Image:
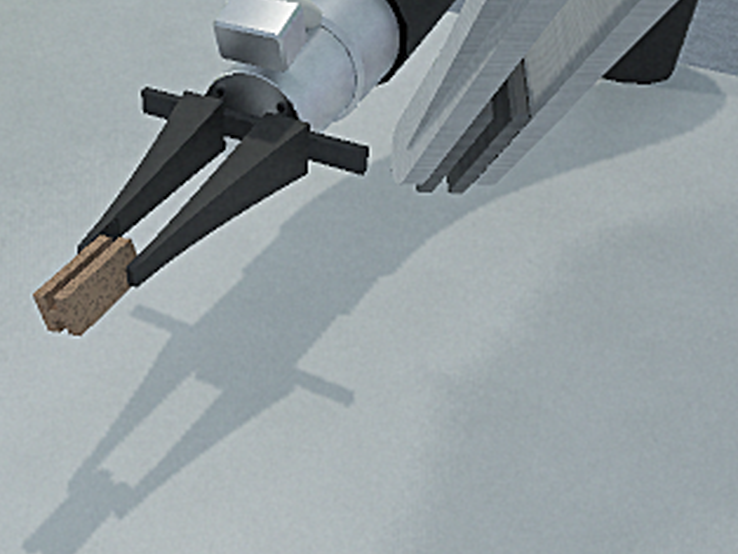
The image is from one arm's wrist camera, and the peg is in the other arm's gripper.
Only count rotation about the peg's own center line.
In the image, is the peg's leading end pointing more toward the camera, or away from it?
toward

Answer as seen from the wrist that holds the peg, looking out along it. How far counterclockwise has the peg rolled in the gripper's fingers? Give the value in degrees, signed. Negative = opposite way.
-17

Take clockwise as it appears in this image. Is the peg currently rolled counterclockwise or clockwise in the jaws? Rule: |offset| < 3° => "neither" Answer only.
counterclockwise
